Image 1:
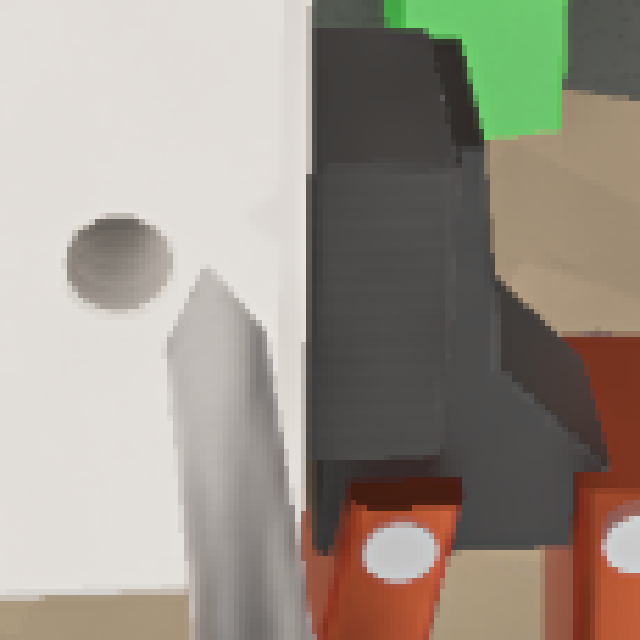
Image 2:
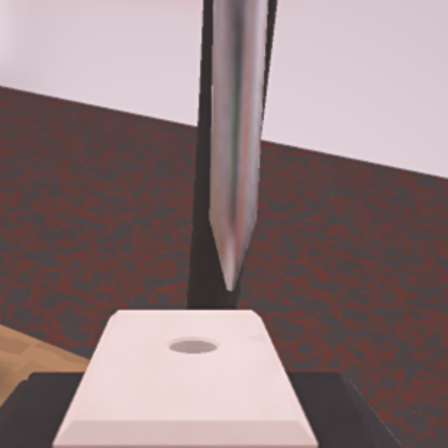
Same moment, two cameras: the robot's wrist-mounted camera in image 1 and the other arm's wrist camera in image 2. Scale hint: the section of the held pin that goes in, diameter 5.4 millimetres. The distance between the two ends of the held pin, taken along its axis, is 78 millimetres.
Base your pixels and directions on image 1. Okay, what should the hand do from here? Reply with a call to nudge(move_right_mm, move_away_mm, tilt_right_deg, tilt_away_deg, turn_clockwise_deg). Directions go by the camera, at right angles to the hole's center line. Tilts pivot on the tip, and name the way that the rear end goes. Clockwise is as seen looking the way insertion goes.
nudge(-4.8, 2.4, 0, 0, 0)
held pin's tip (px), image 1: (207, 273)
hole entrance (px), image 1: (118, 267)
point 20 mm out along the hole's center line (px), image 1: (133, 461)
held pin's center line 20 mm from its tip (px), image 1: (232, 477)
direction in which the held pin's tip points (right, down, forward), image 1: [-0.09, -0.61, 0.79]
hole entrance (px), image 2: (193, 344)
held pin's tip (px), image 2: (230, 289)
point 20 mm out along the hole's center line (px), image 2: (194, 165)
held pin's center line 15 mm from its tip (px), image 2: (235, 153)
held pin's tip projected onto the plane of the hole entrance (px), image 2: (228, 337)
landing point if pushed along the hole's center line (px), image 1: (201, 219)
